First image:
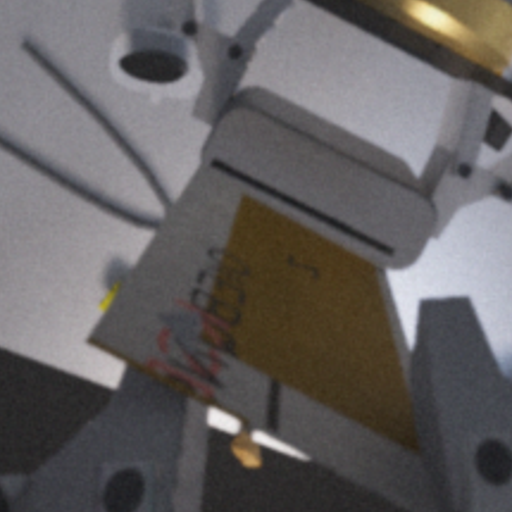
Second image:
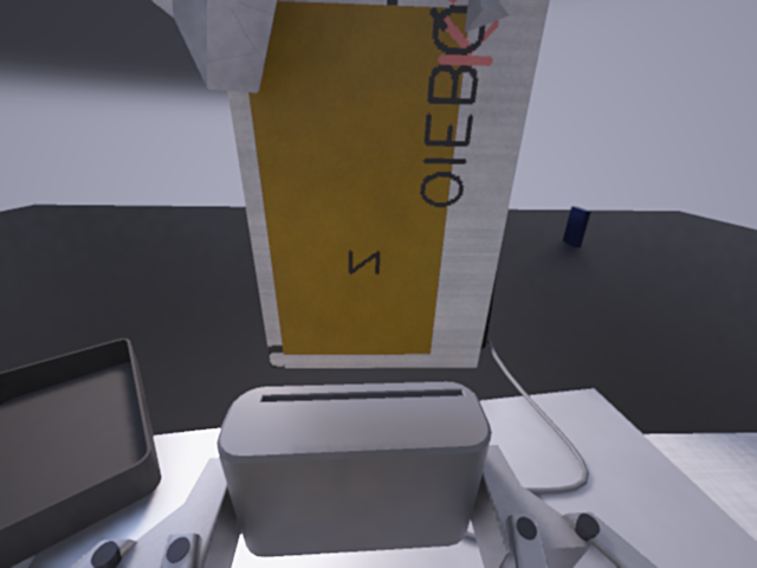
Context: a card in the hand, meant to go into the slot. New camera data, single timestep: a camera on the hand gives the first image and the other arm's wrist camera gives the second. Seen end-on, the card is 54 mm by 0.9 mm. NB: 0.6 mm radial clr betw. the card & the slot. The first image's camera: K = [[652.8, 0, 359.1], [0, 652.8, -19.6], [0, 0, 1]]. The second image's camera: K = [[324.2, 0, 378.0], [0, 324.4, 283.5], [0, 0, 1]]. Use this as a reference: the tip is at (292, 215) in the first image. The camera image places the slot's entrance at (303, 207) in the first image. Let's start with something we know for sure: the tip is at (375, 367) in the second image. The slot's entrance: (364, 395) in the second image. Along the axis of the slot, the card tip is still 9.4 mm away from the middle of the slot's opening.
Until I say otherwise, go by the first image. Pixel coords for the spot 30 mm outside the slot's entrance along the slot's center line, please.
(302, 248)

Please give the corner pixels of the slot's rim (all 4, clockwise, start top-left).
(214, 157), (394, 248), (390, 255), (210, 164)

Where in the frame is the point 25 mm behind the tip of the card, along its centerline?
(290, 252)

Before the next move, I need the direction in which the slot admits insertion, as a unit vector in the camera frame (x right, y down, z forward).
[-0.08, 0.03, 1.00]

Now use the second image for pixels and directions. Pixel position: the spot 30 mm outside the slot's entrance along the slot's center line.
(365, 299)

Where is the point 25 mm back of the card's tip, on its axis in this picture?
(377, 281)

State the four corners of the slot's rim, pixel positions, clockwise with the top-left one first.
(264, 395), (461, 389), (463, 395), (262, 401)

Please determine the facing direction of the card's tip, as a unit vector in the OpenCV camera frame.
[-0.02, 0.90, 0.44]

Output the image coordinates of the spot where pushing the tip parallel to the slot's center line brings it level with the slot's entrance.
(374, 393)

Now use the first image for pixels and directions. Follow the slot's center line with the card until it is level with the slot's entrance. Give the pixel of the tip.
(293, 204)

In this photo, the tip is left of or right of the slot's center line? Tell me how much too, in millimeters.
3 mm left

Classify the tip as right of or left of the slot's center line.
Left

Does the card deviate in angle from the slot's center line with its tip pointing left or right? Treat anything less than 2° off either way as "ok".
ok

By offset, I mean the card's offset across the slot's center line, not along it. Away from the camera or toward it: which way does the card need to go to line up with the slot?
away

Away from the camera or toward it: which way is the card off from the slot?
toward

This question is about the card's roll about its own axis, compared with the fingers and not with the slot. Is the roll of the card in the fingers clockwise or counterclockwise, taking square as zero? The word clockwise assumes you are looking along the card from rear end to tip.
Clockwise

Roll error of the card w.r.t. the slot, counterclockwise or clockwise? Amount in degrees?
2° clockwise

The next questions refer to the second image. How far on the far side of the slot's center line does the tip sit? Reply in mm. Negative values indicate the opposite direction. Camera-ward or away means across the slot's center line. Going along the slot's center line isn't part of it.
1

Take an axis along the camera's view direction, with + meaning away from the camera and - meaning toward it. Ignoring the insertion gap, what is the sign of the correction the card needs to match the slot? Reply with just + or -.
-
